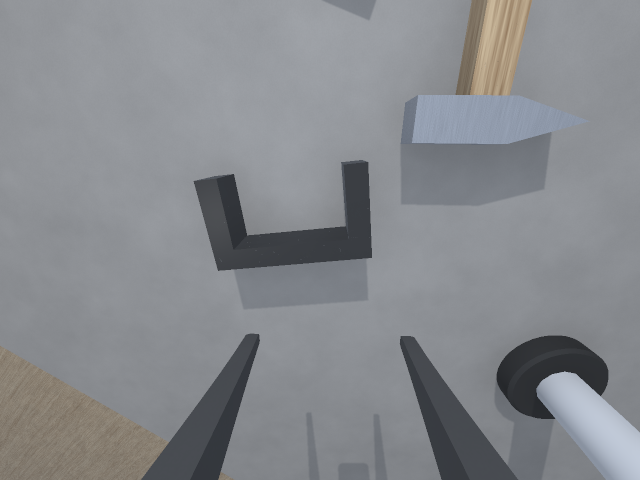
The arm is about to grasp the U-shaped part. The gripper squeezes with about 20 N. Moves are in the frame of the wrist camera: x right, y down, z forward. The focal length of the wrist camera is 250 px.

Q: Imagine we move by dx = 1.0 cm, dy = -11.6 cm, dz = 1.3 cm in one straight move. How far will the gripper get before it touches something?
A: All the way

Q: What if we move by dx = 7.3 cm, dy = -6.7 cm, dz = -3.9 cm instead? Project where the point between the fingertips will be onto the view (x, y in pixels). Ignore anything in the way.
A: (571, 171)

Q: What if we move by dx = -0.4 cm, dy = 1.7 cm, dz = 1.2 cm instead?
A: (319, 363)

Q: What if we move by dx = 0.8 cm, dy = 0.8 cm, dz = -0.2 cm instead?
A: (346, 358)

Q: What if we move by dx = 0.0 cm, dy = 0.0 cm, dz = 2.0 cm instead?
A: (327, 323)
